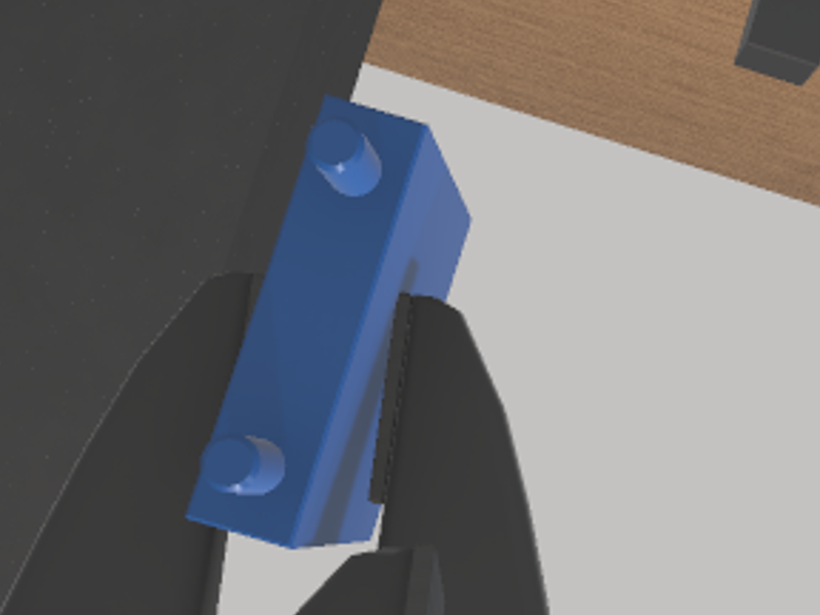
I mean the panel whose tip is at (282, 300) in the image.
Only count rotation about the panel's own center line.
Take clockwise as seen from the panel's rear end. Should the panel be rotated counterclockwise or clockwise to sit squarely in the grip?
clockwise
